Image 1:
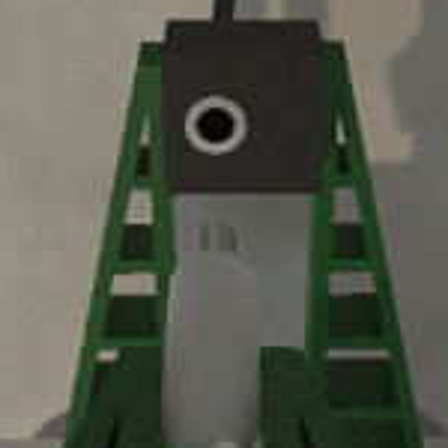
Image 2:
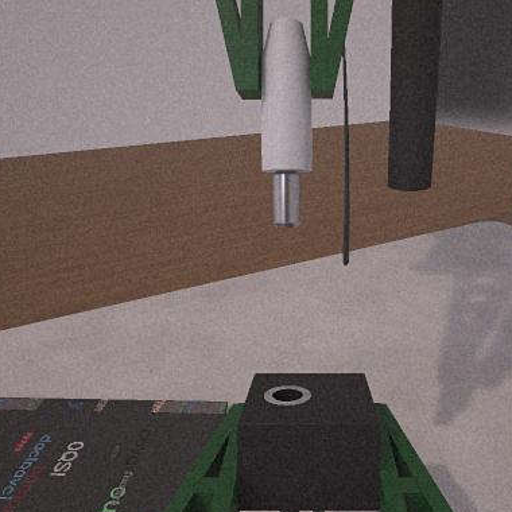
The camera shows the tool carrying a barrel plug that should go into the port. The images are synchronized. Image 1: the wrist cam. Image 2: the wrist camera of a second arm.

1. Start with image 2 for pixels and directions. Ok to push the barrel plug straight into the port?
Yes. It's lined up and straight, so slide it straight in.
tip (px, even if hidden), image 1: [213, 237]
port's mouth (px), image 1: [215, 125]
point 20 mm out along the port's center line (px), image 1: [214, 184]
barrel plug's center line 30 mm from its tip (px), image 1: [210, 398]
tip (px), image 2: [286, 227]
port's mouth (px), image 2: [287, 395]
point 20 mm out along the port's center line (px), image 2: [287, 297]
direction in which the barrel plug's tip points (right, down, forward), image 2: [0.00, 1.00, 0.06]
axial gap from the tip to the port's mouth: 34.1 mm
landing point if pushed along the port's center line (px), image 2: [287, 395]
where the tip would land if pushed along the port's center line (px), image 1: [215, 125]

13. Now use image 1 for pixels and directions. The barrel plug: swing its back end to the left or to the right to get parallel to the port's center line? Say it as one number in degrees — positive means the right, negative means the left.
0
